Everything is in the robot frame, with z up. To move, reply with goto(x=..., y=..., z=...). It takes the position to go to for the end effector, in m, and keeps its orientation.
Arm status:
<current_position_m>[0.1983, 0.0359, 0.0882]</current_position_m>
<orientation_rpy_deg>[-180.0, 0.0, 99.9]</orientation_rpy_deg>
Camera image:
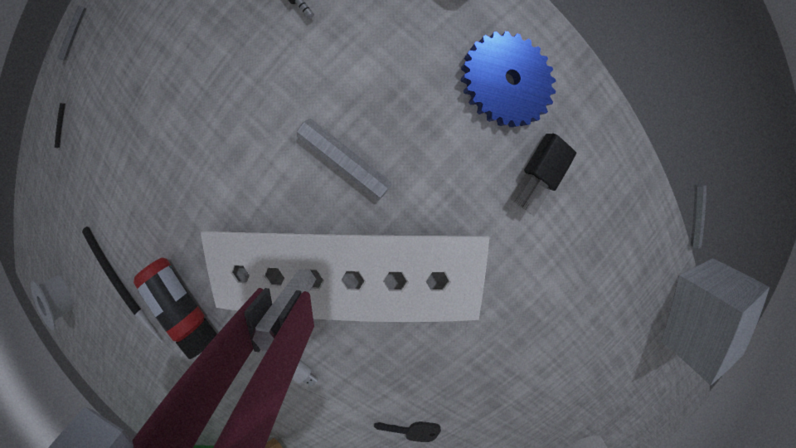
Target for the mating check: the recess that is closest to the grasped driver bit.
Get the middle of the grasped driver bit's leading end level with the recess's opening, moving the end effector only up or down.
goto(x=0.1983, y=0.0359, z=0.0838)
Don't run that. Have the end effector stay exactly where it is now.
goto(x=0.1983, y=0.0359, z=0.0882)
